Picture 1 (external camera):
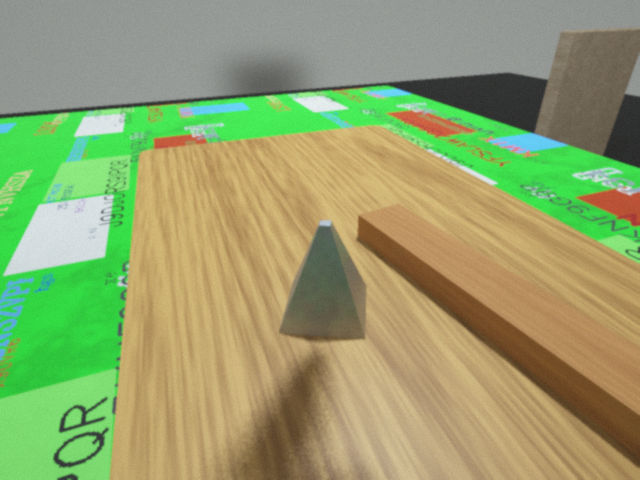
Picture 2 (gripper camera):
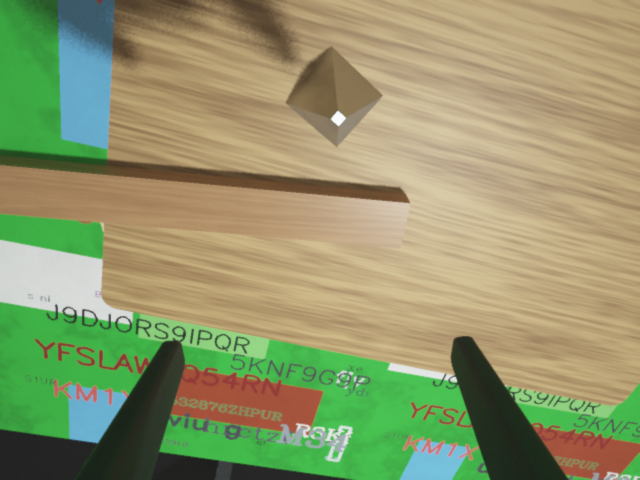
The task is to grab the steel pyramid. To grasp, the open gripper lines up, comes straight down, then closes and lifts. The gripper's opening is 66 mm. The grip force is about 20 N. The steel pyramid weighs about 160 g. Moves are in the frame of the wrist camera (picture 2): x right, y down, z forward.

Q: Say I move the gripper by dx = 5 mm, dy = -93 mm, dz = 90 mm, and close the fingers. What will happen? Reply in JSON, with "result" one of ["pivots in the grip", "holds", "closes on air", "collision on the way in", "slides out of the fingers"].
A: {"result": "slides out of the fingers"}

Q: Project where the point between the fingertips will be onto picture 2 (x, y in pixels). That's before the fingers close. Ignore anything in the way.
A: (330, 94)

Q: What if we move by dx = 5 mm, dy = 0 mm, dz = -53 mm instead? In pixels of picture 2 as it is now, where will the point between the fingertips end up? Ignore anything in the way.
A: (356, 455)

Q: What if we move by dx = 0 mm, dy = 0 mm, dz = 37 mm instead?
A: (318, 323)
